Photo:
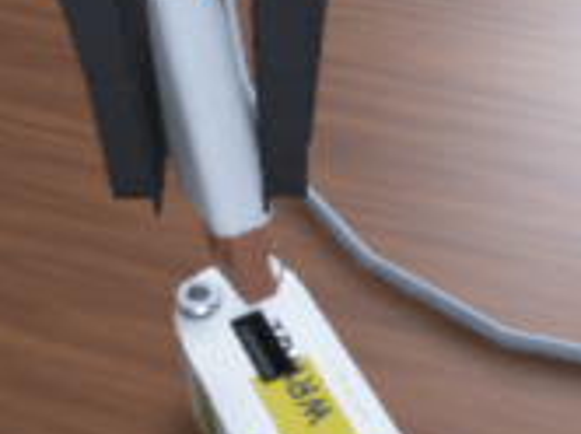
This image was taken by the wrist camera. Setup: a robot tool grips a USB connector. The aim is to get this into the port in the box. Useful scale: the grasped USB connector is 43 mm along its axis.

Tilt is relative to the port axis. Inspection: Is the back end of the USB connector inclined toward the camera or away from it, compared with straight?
The back end is inclined 14° away from the camera.
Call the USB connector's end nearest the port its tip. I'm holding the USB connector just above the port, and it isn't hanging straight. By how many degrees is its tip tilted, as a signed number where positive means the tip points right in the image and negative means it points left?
6°
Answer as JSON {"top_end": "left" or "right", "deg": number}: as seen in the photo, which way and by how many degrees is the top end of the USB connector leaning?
{"top_end": "left", "deg": 6}
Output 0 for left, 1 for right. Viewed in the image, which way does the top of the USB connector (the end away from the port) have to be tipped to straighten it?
1
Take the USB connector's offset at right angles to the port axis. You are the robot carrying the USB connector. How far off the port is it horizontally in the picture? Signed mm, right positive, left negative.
-1 mm
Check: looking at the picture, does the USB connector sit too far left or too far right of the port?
Too far left
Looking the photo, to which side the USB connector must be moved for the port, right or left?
Right
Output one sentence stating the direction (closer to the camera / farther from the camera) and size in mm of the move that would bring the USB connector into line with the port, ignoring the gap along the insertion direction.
Move it 2 mm closer to the camera.
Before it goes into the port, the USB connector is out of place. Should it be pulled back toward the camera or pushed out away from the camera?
Pulled back
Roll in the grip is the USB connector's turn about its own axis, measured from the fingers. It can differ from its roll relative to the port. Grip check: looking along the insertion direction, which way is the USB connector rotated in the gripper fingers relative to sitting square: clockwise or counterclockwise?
Counterclockwise
